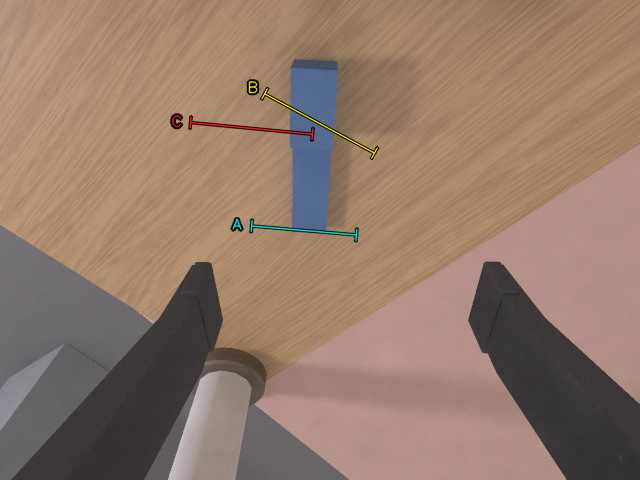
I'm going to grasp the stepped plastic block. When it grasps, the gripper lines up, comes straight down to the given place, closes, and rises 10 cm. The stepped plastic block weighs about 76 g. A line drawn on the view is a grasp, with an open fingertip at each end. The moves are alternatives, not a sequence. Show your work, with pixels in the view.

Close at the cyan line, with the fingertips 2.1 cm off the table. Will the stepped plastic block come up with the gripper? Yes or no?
Open fingertips: [251, 225] and [356, 234]
Way in: clear.
Between the pads: nothing. They close 1.1 cm short of it.
Answer: No

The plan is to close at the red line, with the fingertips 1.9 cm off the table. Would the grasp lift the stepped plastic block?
Open fingertips: [190, 122] and [312, 134]
Way in: a finger hits the stepped plastic block at [320, 124].
Answer: No
